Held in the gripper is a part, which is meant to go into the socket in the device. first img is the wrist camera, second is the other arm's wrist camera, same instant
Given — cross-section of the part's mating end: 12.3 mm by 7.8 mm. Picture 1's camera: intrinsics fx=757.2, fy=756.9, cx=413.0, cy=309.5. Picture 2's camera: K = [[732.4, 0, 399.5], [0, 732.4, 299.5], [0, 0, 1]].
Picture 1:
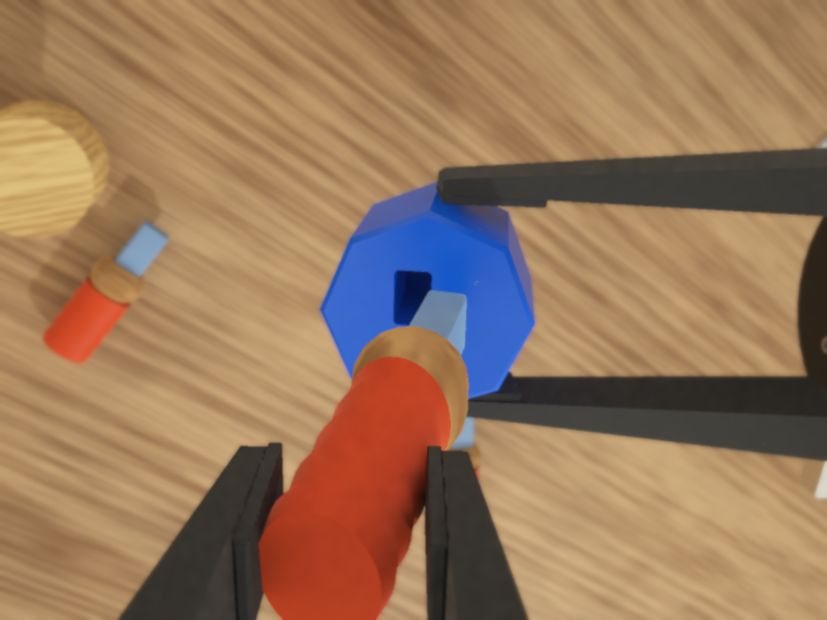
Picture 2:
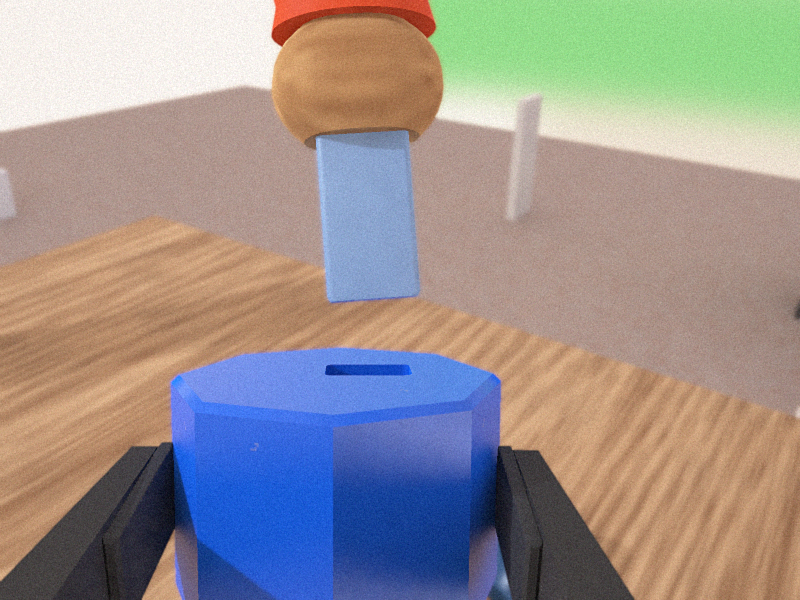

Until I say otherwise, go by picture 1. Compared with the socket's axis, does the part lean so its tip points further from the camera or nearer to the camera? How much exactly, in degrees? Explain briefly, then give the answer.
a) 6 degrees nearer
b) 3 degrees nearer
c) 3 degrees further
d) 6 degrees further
If it were straight, the part would be seen about 23° from end-on
It's seen about 29° from end-on
Its back end leans 29 - 23 = 6° further from the camera, so its tip points nearer to the camera
Answer: a
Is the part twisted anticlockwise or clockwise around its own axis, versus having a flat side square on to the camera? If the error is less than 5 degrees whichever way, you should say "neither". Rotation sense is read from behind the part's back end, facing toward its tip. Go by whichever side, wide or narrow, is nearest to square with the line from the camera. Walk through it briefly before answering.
Across its tip, its midline runs from (429, 316) to (465, 321)
Square to the camera, that would run from (430, 310) to (463, 326)
So it's rolled about 22° anticlockwise
Answer: Anticlockwise
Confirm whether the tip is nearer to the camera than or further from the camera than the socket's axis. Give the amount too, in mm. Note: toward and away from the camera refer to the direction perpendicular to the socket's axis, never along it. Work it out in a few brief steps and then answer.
Picture 1: tip at (447, 318), socket at (412, 298)
Picture 2: tip at (373, 299), socket at (368, 369)
Let g be the gap along the axis, d the offset away from picture 1's camera, and s the offset to the right in picture 1
s ≈ 8.0 mm
In picture 1 it looks 1.6 mm out along the axis: 0.37 g + 0.93 d - 0.06 s = 1.6
In picture 2 it looks 9.5 mm out along the axis: 0.98 g + 0.04 d - 0.2 s = 9.5
Solving: g = 11.4 mm, d = -2.3 mm
Answer: Nearer, 2.3 mm
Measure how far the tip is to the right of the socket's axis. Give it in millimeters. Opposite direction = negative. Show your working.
Tip at (447, 318), socket at (412, 298)
Gap along the axis ≈ 11.3 mm
Pushed straight in, it lands at (451, 298)
Its miss has a component of 37.5 px to the right
Scale that way ≈ 4.66 px/mm
Offset = 37.5 / 4.66 = 8.0 mm
Answer: +8.0
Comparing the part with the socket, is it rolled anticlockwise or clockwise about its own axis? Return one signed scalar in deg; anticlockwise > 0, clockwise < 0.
0
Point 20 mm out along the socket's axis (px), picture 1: (400, 335)
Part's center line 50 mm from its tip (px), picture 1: (372, 471)
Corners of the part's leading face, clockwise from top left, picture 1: (429, 290), (466, 294), (464, 346), (428, 341)
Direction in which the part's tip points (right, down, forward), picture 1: [0.25, -0.43, 0.87]
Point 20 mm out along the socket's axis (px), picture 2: (368, 234)
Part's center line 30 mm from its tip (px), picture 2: (357, 80)
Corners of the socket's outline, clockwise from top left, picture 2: (326, 364), (408, 364), (412, 375), (324, 375)
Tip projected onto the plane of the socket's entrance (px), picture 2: (373, 381)
